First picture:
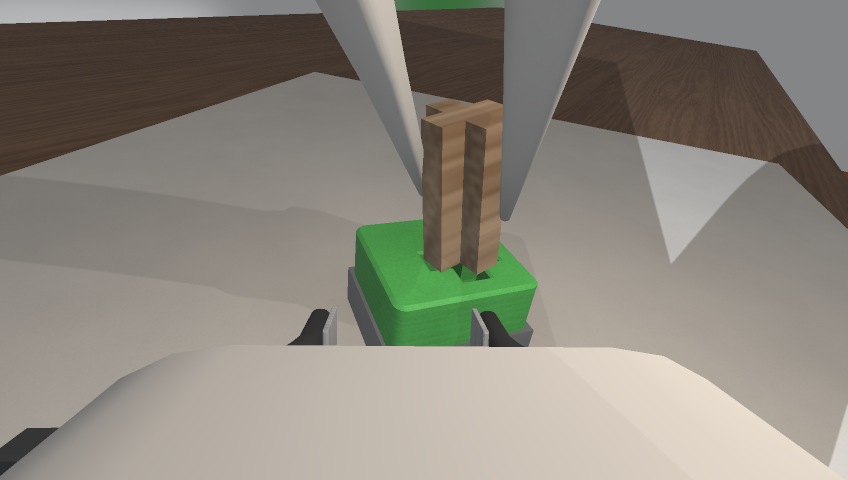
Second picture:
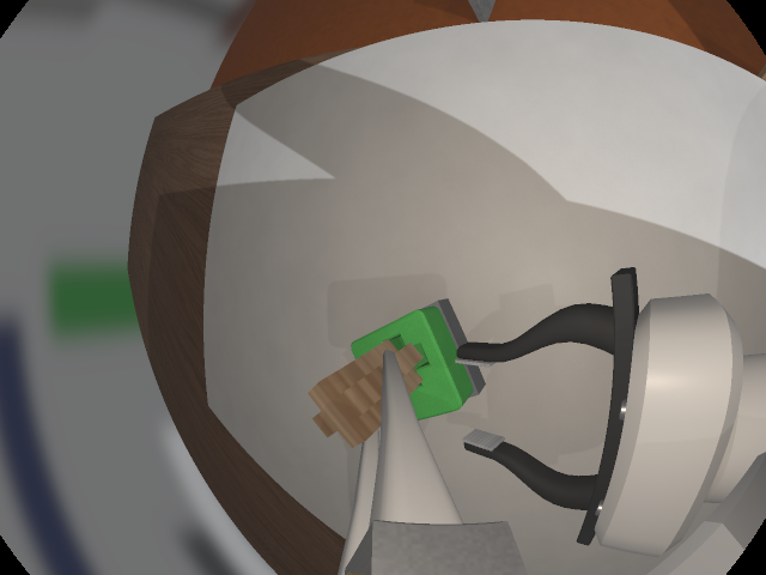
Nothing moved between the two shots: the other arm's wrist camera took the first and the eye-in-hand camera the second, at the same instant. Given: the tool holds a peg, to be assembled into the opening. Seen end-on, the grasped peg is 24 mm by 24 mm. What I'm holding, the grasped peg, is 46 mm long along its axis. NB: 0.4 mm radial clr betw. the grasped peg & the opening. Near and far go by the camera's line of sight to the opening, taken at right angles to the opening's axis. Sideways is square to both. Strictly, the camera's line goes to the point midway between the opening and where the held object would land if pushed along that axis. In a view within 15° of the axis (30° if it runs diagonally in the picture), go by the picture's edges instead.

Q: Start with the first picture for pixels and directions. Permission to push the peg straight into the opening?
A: No. Tilt the peg's tail end 7 degrees to the right and 4 degrees further from the camera, pivoting on its leading end. Roll it 16 degrees clockwise, as seen from its tail end. Then push it straight in.
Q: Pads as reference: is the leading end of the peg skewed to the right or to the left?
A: Right
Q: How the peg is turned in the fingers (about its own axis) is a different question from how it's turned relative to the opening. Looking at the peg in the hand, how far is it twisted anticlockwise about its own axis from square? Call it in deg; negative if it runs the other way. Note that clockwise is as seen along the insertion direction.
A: -29
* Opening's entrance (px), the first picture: x=460, y=256
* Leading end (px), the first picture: x=461, y=251
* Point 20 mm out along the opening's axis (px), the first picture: x=470, y=201
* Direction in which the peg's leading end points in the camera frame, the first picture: [0.02, 0.82, 0.57]
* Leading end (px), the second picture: x=399, y=364
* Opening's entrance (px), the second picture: x=401, y=363
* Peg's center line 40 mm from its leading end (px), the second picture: x=346, y=408
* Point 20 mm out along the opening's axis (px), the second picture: x=376, y=376
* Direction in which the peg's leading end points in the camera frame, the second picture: [0.51, -0.15, 0.85]
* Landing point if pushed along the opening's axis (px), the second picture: x=401, y=363
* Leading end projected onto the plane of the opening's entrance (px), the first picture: x=460, y=256
